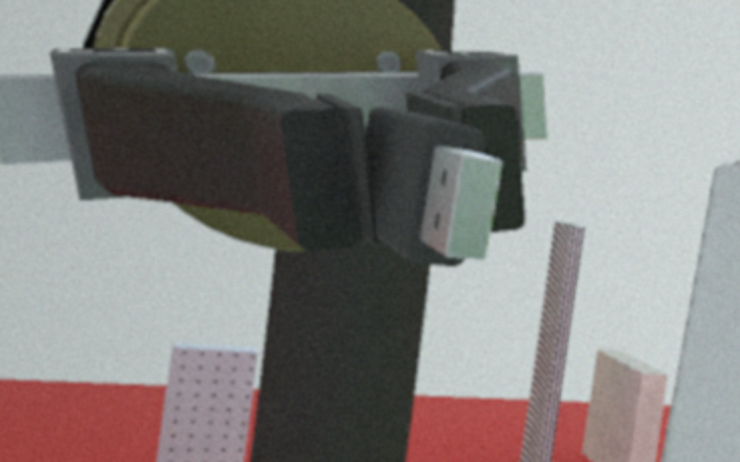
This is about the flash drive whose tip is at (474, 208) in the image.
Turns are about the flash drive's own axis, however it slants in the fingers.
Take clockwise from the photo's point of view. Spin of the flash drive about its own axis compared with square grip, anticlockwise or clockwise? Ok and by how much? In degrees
14 degrees clockwise
